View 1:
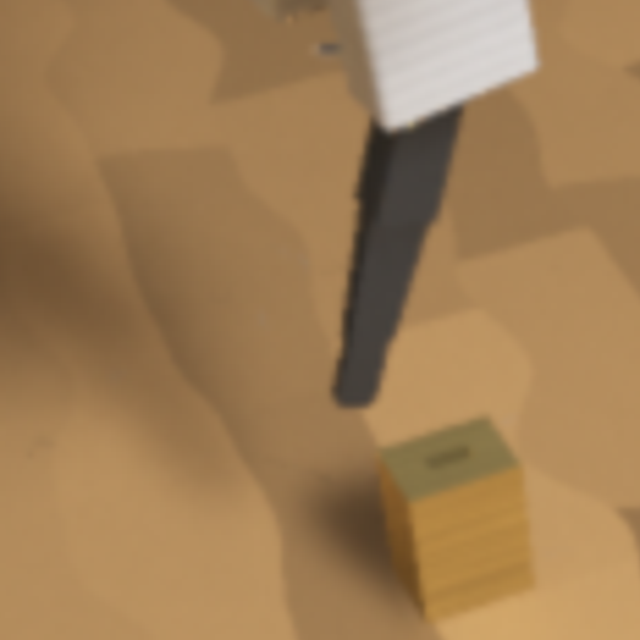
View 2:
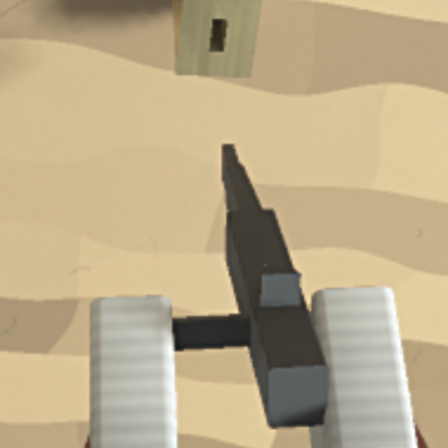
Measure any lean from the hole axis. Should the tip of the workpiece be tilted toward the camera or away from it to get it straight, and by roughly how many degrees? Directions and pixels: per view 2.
Toward the camera, 17°
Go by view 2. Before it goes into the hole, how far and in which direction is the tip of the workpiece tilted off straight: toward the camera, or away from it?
17° away from the camera
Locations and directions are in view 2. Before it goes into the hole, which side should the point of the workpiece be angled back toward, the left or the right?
It should be angled back toward the right.
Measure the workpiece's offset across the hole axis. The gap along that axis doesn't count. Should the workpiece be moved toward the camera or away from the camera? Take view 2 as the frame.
toward the camera
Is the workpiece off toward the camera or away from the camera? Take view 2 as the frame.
away from the camera
